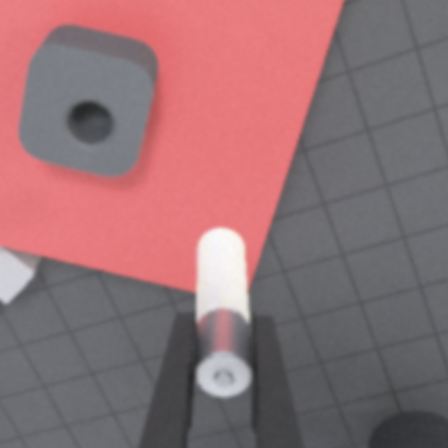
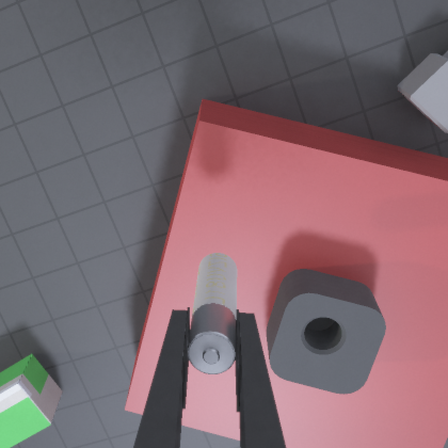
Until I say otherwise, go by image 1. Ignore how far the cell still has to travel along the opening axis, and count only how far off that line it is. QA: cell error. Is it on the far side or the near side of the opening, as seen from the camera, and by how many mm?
Far side, 19.0 mm
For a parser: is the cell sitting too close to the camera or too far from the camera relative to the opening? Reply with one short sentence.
It is too far from the camera.
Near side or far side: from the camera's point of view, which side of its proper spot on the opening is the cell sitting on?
Far side
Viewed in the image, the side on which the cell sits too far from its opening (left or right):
Right
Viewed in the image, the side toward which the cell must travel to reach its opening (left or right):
Left
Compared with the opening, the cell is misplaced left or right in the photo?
Right
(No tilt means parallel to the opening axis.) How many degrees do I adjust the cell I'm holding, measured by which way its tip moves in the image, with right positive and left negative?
2°
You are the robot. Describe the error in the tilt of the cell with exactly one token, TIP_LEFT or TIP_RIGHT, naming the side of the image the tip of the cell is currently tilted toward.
TIP_LEFT
